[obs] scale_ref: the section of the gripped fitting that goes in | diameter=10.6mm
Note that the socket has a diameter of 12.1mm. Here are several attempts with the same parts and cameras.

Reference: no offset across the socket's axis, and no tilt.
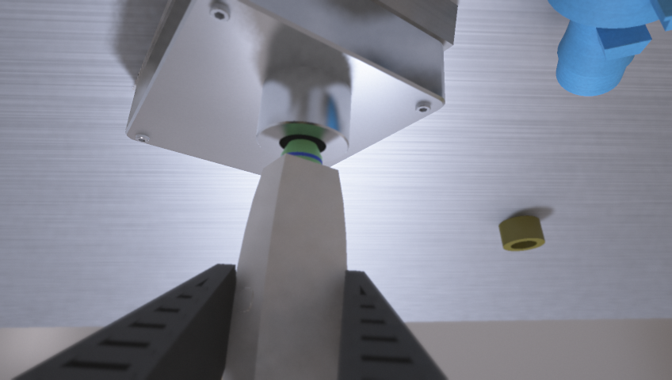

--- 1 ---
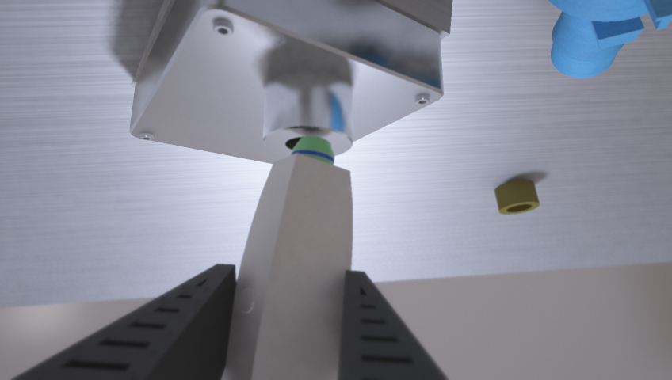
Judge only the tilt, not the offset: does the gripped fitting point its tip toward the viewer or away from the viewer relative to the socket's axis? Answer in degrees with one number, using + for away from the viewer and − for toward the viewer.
-1
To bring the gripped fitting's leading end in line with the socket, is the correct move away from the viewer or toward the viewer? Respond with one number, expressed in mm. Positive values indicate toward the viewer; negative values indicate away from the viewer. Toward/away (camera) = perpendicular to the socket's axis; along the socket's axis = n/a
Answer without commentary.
-7.6
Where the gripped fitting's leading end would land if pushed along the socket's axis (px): (315, 134)
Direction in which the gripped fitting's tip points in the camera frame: [0.14, -0.96, 0.24]

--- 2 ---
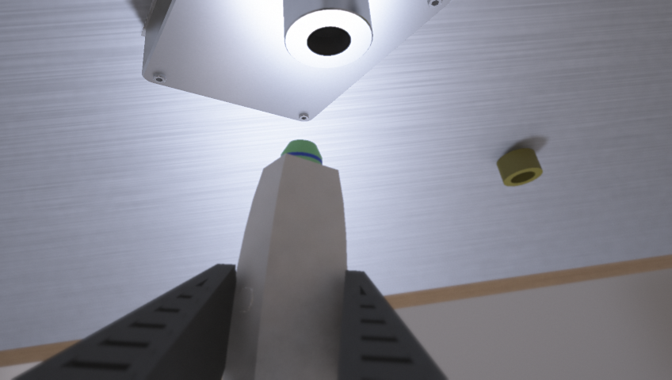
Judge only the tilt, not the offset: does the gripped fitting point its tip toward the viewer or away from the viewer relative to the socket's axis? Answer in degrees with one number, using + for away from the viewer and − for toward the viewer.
0
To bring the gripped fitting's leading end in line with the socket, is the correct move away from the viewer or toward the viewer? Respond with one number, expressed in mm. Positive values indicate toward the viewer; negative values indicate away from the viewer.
+5.0
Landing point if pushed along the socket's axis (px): (298, 55)
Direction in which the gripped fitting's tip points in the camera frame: [0.05, -0.94, 0.34]

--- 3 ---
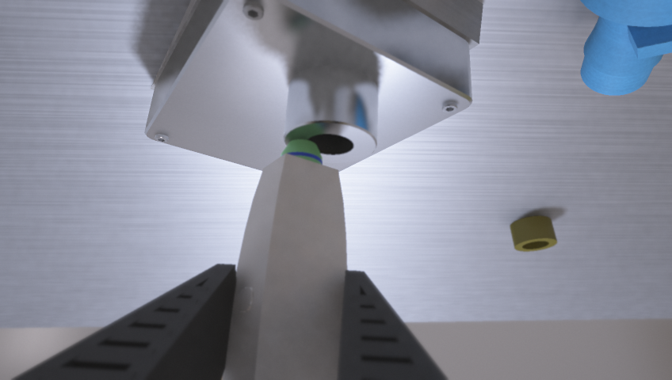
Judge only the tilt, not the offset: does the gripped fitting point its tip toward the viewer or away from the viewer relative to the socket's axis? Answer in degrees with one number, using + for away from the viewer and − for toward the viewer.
0
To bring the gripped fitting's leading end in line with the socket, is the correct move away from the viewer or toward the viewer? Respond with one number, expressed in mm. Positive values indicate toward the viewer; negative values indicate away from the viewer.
+1.5
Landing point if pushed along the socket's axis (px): (302, 145)
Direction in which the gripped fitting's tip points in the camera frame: [0.05, -0.94, 0.34]

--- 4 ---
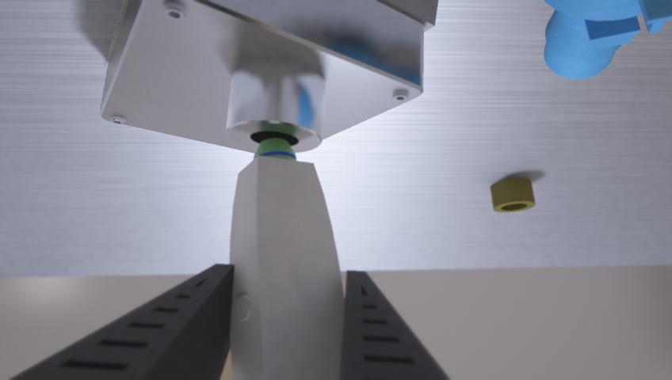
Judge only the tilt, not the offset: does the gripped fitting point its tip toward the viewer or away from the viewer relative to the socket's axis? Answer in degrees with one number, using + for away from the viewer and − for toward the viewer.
+7
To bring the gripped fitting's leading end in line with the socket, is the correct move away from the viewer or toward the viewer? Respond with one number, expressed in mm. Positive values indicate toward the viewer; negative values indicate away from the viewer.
+1.5
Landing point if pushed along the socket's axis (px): (274, 141)
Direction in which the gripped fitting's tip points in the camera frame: [-0.12, -0.95, 0.30]

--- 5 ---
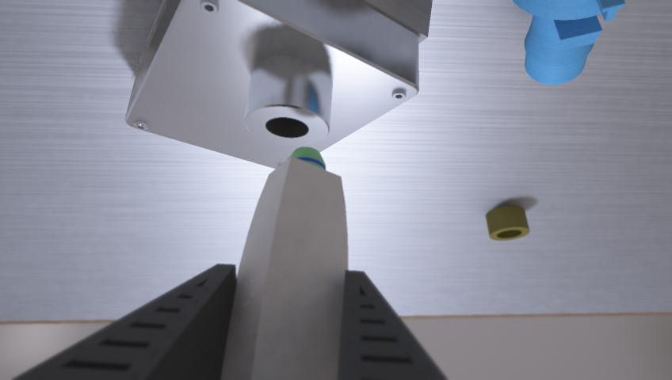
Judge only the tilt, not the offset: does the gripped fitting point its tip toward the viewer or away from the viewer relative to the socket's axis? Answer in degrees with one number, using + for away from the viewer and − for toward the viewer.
+7
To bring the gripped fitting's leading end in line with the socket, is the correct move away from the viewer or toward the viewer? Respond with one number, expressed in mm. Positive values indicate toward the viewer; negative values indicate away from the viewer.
-3.3
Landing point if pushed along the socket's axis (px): (309, 124)
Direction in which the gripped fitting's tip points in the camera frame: [0.07, -0.88, 0.46]

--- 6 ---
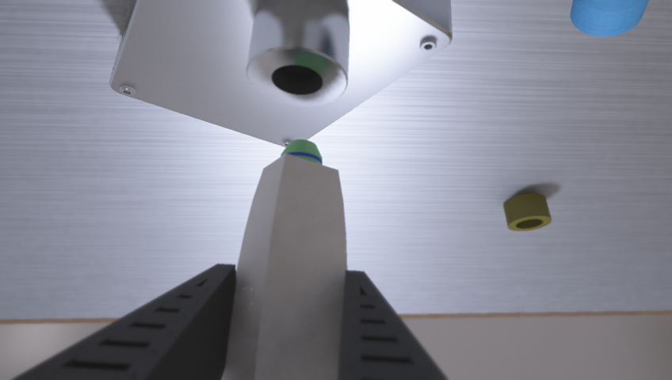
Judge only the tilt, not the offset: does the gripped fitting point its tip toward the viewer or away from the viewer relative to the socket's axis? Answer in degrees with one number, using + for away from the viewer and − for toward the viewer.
0
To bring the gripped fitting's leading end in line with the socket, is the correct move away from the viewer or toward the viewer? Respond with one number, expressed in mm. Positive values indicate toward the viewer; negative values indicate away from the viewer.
+13.1
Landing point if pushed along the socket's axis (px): (305, 110)
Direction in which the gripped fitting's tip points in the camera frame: [0.05, -0.94, 0.34]

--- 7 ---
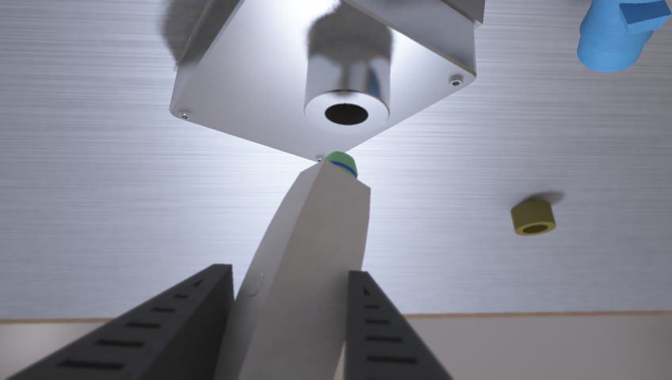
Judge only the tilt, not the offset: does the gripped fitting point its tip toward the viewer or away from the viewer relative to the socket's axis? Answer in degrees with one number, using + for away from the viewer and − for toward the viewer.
+8
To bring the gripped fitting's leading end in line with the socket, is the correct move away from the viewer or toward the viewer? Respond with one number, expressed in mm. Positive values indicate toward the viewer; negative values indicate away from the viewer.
0.0
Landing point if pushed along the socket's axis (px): (344, 114)
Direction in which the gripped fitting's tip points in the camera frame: [0.28, -0.85, 0.45]
